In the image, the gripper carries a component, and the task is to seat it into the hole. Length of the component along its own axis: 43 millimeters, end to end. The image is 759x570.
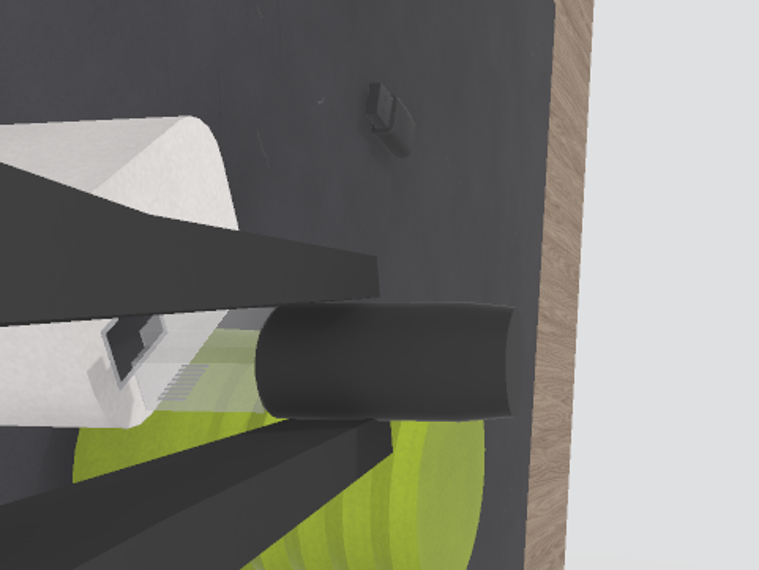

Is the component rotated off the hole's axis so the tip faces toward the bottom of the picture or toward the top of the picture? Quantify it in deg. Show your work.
Tip at (159, 358)
30 mm back along its center line: (402, 360)
If it were straight, that would be at (402, 360)
The difference has a component of 0.0 px toward the top of the picture
At about 8.88 px/mm, that's 0.0 / 8.88 = 0.0 mm
Its rear end leans asin(0.0 / 30) = 0° that way
Final answer: 0°
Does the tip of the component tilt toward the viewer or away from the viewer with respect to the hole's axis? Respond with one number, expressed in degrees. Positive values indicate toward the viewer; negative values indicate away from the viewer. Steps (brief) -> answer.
If it were straight, the component would be seen about 61° from end-on
It's seen about 61° from end-on
Its rear end leans 61 - 61 = 0°
Final answer: 0
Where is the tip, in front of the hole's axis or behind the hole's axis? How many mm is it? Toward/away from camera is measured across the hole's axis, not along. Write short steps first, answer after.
Tip at (159, 358), hole at (135, 332)
Gap along the axis ≈ 6.2 mm
Pushed straight in, it lands at (112, 358)
Its miss has a component of 22.3 px toward the viewer
Scale that way ≈ 4.35 px/mm
Offset = 22.3 / 4.35 = 5.1 mm
Final answer: 5.1 mm in front
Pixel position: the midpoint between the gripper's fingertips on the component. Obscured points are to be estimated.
(342, 356)
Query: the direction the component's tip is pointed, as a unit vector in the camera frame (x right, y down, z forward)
[-0.98, 0.01, 0.21]
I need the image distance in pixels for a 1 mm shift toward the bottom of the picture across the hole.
8.0
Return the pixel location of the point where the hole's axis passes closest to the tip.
(181, 332)
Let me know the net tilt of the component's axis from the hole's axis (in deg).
0
